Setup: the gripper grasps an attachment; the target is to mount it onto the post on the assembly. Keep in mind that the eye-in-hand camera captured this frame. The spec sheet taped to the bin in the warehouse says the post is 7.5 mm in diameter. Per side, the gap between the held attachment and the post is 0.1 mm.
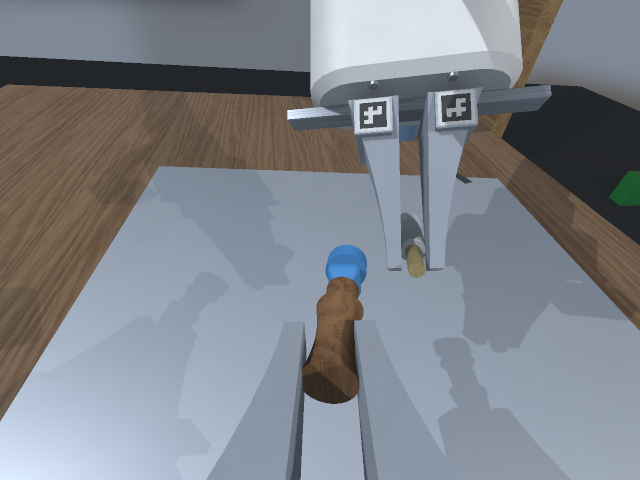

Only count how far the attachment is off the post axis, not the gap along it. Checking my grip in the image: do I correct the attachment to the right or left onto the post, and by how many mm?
Right, 30.8 mm
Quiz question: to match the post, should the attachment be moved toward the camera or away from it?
Away from it
